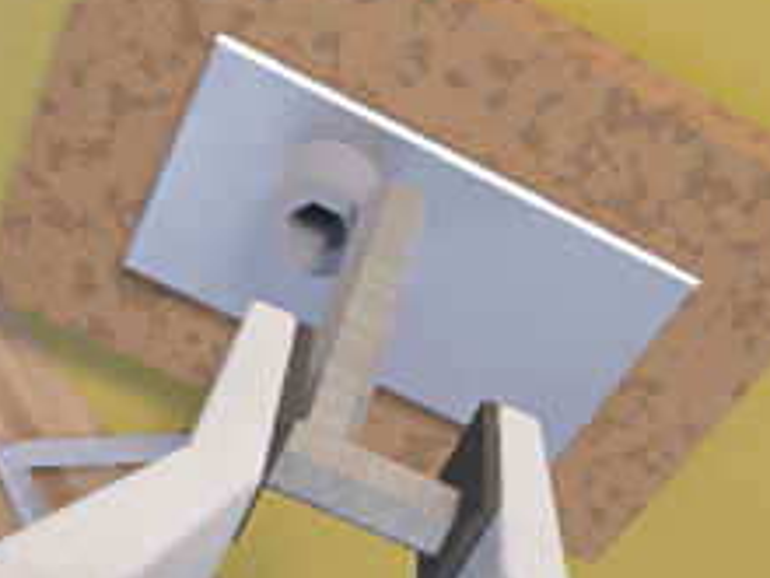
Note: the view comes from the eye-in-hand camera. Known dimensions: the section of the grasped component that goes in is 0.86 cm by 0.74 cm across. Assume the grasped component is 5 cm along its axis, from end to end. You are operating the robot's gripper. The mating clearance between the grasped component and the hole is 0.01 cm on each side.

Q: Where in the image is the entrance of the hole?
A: x=316, y=230

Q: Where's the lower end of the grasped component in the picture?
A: x=398, y=203

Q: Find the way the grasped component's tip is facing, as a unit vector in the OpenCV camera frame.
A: [0.20, -0.72, 0.67]

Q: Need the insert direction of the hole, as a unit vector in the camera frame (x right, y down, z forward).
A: [0.11, -0.63, 0.77]

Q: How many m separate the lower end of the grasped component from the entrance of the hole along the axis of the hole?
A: 0.0030 m

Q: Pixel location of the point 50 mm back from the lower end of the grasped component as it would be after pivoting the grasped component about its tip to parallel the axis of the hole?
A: x=335, y=454

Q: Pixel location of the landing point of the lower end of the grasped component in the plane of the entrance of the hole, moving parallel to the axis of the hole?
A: x=401, y=192

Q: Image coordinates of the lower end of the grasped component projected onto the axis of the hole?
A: x=312, y=241

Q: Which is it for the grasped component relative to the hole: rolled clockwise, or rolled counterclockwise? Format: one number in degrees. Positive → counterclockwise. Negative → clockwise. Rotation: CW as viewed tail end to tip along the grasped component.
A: 2

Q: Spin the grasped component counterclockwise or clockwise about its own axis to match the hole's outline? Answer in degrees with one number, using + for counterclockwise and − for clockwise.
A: -2

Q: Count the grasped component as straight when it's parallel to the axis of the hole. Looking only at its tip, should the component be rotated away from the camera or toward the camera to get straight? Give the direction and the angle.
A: Away from the camera, 9°

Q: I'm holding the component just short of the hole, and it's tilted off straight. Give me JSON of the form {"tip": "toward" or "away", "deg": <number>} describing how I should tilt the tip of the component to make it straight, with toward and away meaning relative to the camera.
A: {"tip": "away", "deg": 9}

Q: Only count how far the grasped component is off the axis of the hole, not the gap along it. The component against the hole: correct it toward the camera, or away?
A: away

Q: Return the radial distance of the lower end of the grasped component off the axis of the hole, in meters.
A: 0.0134 m
